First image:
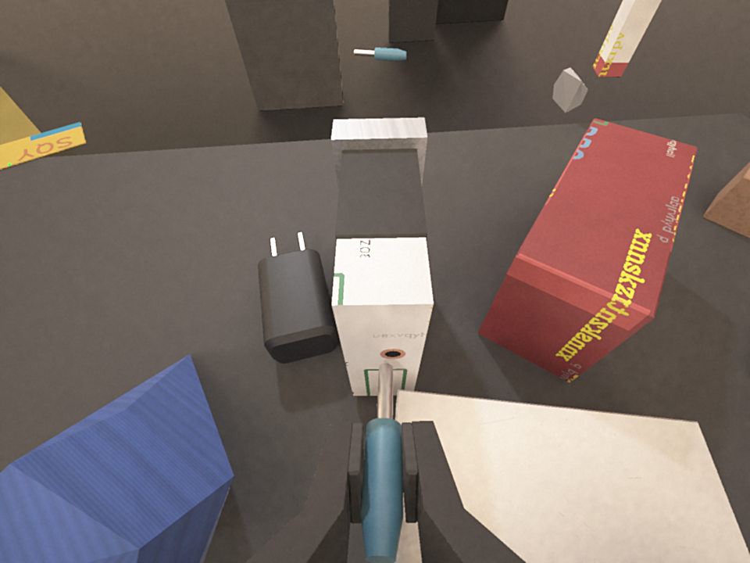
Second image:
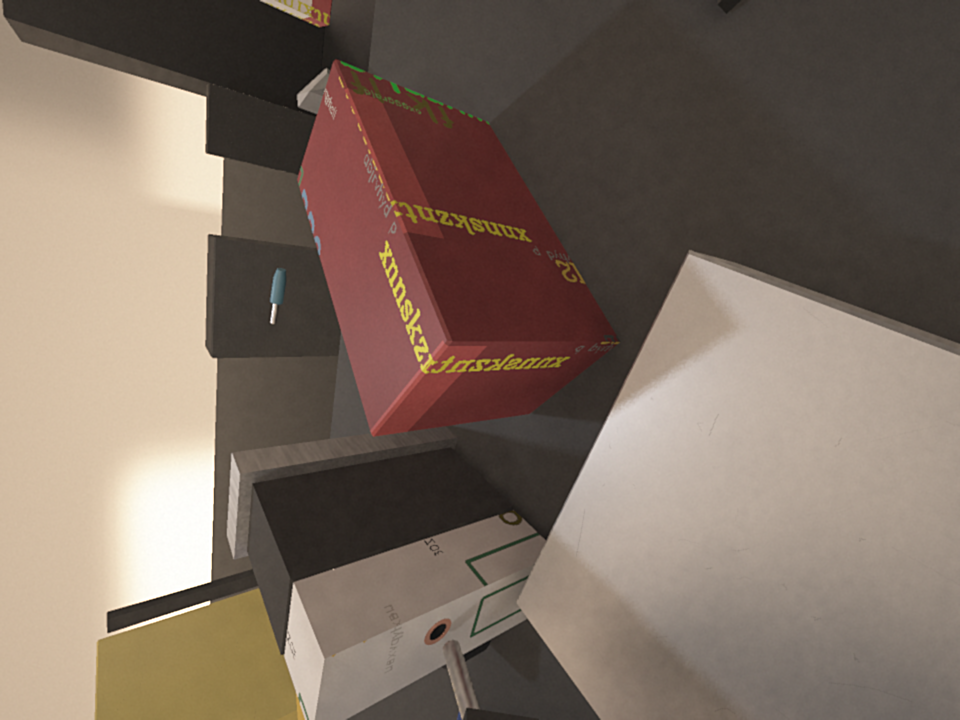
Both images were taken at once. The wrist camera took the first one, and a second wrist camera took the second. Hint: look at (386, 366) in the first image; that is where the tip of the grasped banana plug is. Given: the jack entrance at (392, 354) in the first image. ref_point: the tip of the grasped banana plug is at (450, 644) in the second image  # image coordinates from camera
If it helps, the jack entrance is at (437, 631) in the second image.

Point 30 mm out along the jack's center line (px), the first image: (397, 476)
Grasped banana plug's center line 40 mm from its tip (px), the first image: (381, 536)
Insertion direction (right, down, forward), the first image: [0.00, -0.82, 0.57]
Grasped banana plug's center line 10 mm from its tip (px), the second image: (463, 689)
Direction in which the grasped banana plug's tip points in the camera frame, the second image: [-0.34, -0.41, 0.84]
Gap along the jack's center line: 2.7 mm
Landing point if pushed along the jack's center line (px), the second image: (443, 634)
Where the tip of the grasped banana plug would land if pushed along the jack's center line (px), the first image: (385, 357)
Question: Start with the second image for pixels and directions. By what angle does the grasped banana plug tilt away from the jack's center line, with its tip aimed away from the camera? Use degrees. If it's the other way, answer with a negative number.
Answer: 6
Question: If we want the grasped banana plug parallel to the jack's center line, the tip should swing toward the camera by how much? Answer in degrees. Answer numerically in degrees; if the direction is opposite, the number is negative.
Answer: 6
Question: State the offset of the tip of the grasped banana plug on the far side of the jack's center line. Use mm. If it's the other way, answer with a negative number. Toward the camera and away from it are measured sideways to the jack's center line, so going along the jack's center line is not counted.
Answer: 2.8
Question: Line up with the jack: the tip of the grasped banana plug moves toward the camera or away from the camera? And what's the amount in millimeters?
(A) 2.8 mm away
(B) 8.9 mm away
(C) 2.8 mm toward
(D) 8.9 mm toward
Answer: C
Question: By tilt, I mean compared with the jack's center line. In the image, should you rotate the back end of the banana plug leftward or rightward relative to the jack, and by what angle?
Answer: Rightward, 15°
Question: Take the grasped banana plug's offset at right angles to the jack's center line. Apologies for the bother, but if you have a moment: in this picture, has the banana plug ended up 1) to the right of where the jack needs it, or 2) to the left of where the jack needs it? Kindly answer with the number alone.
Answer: 1
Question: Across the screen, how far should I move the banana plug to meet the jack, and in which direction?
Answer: 0.7 mm to the left
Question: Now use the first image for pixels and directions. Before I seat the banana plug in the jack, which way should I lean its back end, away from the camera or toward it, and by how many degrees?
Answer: Away from the camera, by 16 degrees.
